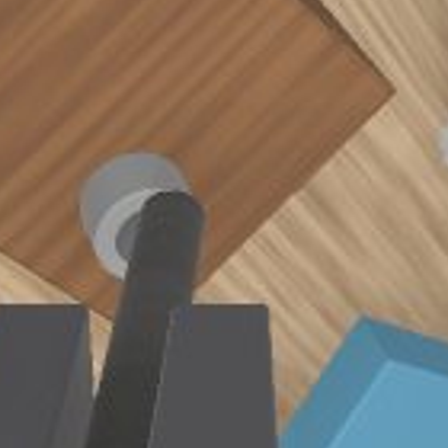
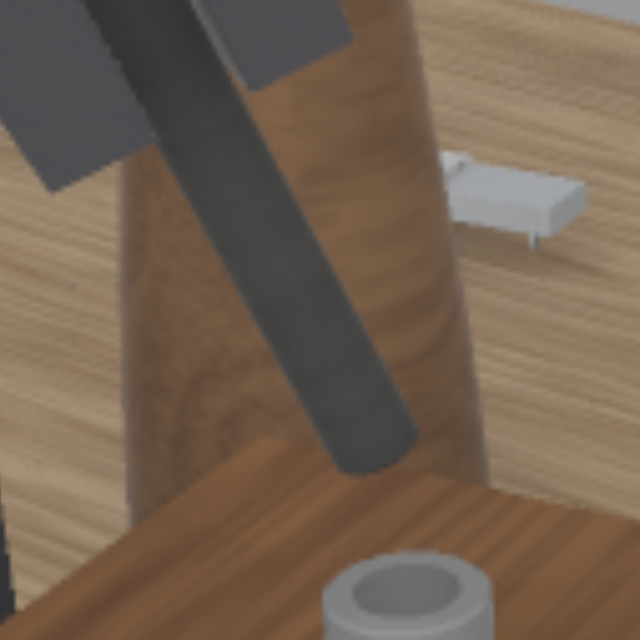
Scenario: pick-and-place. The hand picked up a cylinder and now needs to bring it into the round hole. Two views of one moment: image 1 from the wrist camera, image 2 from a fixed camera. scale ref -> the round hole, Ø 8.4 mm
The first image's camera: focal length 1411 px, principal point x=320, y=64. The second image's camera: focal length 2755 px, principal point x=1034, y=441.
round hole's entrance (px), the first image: x=150, y=237
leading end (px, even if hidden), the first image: x=172, y=216
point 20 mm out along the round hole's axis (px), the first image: x=198, y=342
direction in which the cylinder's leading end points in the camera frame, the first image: [0.00, -0.39, 0.92]
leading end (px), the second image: x=380, y=453
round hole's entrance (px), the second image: x=406, y=590
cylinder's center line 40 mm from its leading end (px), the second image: x=138, y=10
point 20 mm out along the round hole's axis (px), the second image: x=390, y=361
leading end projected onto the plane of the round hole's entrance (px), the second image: x=387, y=541
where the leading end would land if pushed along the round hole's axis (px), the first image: x=154, y=178

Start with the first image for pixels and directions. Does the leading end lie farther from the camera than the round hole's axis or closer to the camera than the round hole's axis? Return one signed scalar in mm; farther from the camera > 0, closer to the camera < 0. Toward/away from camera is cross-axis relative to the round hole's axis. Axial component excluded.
-7.5

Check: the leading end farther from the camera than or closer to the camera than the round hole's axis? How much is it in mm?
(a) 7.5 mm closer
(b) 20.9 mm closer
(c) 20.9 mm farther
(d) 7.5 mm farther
a

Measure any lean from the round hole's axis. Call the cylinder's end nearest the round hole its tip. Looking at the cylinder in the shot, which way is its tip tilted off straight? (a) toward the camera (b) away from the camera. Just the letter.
b

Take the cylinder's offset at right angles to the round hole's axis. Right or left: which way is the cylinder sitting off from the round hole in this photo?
right

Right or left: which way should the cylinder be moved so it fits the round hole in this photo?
left

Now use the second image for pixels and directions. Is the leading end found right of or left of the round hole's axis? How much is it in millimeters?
left, 1.2 mm
